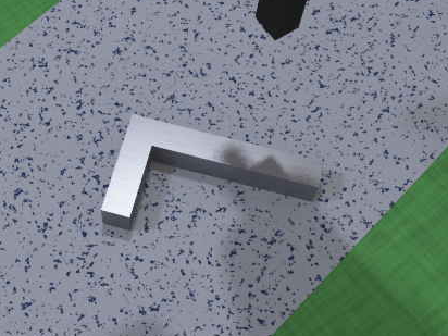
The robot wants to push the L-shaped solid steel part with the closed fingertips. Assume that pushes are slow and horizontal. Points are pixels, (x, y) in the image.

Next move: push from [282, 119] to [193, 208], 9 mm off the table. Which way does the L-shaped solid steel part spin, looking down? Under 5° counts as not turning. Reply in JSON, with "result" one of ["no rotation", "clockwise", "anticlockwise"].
{"result": "clockwise"}
